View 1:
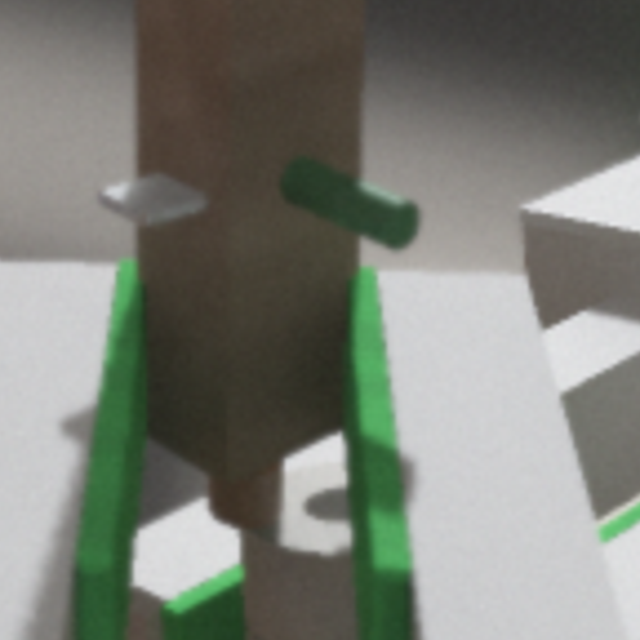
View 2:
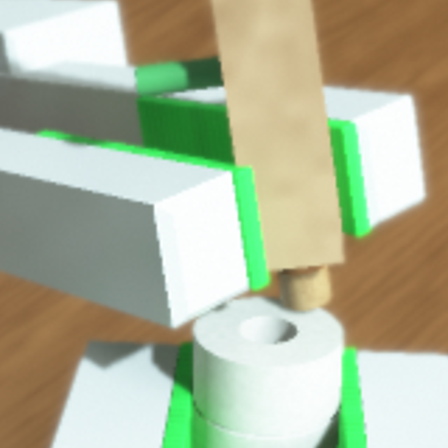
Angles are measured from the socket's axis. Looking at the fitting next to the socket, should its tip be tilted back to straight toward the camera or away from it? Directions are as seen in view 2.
Its tip should be tilted back away from the camera.
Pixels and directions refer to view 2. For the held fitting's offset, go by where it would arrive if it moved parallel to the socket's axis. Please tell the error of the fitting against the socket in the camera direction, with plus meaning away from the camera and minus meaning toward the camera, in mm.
+5.5 mm
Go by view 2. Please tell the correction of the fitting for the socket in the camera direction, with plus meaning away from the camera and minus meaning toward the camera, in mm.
-5.5 mm
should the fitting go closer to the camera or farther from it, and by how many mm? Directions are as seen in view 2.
closer to the camera, 5.5 mm
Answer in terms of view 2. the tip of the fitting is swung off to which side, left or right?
right
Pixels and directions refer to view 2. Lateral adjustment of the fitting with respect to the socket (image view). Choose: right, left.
Left
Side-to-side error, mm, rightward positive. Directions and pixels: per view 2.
3.6 mm
